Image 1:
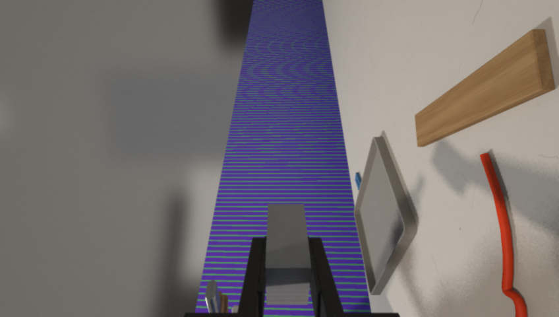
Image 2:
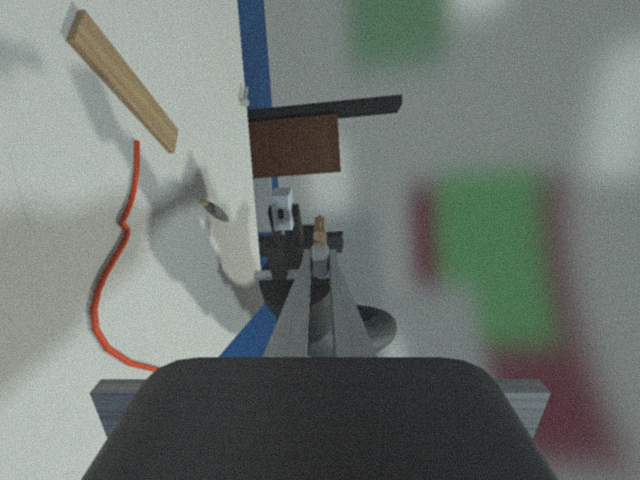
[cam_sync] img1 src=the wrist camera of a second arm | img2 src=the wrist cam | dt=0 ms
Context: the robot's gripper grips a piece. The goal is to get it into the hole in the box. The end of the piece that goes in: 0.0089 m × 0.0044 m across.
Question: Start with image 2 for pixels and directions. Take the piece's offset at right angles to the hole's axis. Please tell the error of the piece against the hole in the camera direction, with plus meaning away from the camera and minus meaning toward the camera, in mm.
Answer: -7.8 mm
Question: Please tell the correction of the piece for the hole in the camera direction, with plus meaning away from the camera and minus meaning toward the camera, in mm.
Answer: +7.8 mm
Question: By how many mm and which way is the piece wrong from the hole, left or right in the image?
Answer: 32.0 mm right
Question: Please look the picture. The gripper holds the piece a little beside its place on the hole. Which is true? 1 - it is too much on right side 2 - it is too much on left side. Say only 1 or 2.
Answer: 1
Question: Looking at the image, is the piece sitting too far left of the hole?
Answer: No
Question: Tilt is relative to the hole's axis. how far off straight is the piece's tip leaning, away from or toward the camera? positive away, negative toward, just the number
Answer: +5°
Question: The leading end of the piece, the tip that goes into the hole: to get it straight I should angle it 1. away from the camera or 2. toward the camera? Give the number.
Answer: 2
